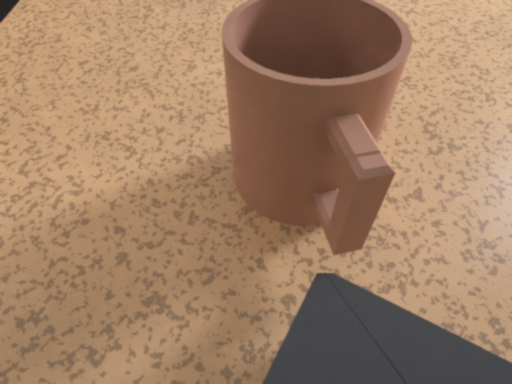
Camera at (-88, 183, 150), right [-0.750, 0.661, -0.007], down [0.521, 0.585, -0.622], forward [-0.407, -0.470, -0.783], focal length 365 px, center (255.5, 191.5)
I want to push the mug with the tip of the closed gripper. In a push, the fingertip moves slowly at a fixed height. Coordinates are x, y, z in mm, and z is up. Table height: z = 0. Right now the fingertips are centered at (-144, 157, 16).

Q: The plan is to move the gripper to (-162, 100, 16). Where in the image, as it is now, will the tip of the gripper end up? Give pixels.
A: (259, 183)

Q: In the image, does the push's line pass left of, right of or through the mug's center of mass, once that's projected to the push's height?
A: Left of it

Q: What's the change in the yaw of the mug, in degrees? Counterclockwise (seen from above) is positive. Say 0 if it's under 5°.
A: -13
